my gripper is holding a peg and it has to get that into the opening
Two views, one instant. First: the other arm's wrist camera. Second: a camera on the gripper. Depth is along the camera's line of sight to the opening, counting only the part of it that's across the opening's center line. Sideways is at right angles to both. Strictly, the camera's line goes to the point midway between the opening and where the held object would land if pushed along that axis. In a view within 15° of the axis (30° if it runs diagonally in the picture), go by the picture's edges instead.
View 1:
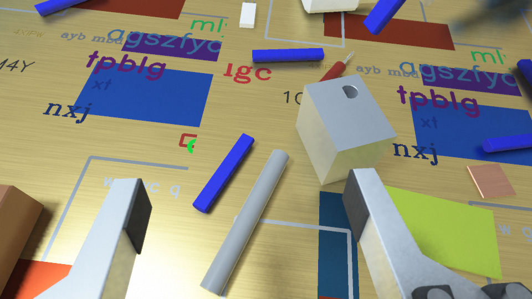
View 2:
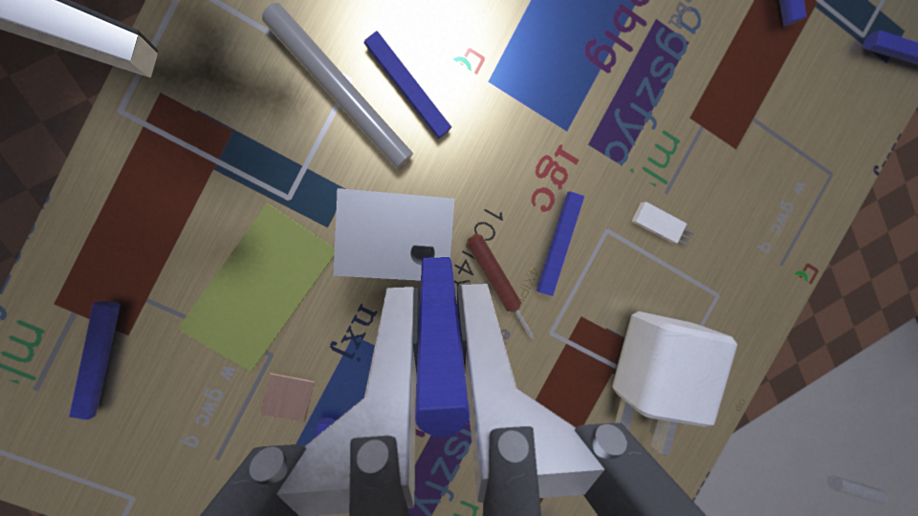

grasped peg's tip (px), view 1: [370, 28]
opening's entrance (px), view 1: [349, 91]
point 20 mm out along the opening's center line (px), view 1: [360, 64]
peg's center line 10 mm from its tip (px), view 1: [385, 9]
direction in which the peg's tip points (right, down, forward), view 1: [-0.39, 0.55, 0.74]
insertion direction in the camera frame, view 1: [-0.05, 0.51, 0.86]
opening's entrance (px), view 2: [422, 253]
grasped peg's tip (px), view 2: [436, 264]
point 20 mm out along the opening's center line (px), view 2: [424, 258]
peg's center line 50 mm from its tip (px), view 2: [441, 400]
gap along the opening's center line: 38.9 mm
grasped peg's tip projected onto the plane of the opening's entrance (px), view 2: [430, 253]
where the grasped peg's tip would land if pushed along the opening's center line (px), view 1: [347, 87]
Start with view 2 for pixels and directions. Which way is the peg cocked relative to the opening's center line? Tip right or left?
right
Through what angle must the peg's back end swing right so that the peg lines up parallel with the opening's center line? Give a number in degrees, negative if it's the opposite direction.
+3
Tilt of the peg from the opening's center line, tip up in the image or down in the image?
up
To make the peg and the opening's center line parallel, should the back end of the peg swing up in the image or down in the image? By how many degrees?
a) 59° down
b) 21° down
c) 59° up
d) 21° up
d
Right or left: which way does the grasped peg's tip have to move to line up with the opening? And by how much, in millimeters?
left, 2.9 mm
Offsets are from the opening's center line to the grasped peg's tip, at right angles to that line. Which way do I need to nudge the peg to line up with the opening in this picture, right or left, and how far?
Left, 2.9 mm
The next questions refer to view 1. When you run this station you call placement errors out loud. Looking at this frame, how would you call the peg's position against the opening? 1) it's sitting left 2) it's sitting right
1
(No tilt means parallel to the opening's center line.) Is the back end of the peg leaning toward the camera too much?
No
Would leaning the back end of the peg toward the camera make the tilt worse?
No
